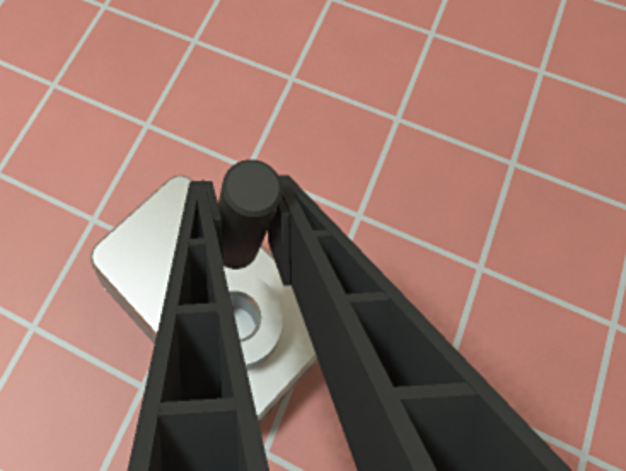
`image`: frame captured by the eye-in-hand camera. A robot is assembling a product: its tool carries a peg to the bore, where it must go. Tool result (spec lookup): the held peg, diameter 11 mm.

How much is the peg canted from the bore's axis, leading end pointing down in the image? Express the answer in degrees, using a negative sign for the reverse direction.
-3

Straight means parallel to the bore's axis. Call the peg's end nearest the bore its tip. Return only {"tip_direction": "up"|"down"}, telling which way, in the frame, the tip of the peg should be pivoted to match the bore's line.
{"tip_direction": "down"}

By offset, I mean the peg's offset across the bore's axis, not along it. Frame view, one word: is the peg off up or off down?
up

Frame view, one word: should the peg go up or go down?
down

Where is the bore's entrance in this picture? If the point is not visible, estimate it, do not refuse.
[235, 316]

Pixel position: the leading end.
[234, 246]

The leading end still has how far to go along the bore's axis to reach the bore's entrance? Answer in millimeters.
Hard to tell when looking along the axis: roughly 26 to 49 mm. A side view would help.

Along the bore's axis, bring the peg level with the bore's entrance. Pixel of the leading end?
[231, 290]
